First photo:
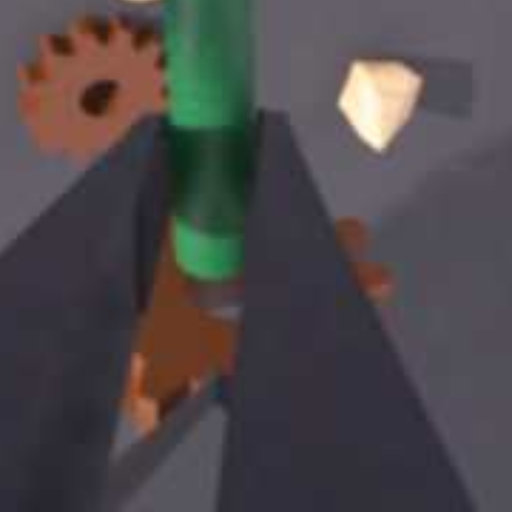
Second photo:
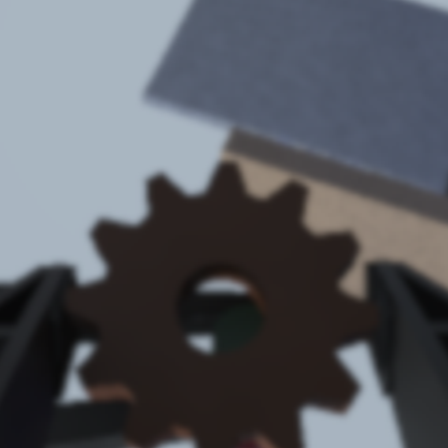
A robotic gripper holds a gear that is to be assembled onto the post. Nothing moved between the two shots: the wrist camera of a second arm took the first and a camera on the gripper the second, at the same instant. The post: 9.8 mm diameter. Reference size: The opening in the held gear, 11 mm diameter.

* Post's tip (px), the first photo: (216, 249)
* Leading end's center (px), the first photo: (231, 283)
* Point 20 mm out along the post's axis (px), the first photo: (219, 372)
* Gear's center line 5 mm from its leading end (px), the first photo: (232, 315)
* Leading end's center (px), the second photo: (221, 323)
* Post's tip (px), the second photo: (248, 341)
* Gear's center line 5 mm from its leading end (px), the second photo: (220, 314)
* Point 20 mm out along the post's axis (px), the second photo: (252, 306)
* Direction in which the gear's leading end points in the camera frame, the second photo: [0.03, 0.43, 0.90]
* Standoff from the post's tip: 2 mm
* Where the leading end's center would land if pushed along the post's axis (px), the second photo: (221, 326)
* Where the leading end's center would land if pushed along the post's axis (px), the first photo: (231, 270)

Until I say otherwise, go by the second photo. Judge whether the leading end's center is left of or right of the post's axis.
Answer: Left

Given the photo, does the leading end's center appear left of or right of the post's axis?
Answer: Left

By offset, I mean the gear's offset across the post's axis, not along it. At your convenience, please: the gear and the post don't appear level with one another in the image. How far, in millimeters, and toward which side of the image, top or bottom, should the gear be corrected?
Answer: Toward the bottom, 2 mm

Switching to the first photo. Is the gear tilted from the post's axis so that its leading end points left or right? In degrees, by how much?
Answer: 0°
